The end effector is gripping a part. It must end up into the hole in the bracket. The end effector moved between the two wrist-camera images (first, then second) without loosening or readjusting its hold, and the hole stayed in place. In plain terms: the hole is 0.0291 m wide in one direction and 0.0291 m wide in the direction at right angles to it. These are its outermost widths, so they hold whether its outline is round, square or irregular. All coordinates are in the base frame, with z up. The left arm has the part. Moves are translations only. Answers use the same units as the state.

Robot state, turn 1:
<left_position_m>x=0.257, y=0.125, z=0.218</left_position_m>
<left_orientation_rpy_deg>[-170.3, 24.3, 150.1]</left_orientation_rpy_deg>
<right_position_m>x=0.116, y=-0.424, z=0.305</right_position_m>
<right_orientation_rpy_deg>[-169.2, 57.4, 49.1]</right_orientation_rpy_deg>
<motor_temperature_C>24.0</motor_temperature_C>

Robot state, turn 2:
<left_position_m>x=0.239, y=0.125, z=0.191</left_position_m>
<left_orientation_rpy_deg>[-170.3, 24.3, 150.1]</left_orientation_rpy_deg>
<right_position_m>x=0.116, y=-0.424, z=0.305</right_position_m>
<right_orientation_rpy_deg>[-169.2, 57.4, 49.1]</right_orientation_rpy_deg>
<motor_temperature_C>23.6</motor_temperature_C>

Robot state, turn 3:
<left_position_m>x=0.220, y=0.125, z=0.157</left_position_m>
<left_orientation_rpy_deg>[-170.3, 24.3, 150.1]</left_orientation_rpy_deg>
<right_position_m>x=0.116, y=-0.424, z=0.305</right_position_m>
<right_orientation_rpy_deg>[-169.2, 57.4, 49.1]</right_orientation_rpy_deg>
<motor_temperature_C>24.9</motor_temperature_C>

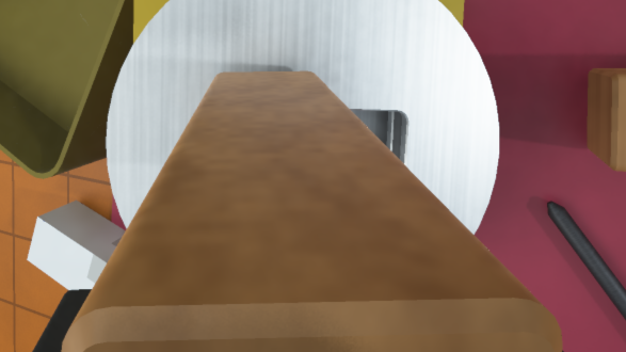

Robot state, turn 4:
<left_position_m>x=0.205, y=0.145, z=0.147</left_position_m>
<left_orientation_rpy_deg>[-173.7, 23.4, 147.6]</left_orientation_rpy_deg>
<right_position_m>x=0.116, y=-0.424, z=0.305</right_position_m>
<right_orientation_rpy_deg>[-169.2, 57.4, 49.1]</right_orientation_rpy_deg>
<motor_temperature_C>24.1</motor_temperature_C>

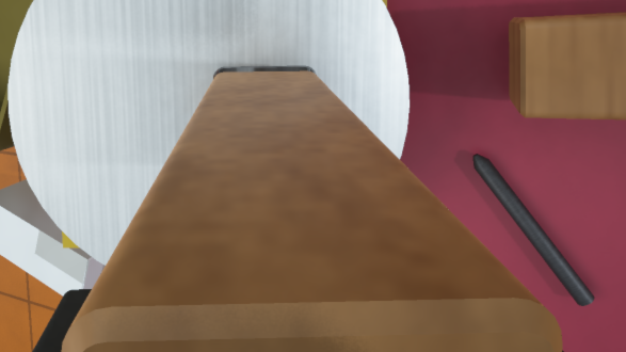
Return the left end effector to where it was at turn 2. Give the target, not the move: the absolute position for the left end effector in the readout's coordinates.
x=0.239, y=0.125, z=0.191

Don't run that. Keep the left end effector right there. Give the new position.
x=0.205, y=0.145, z=0.147
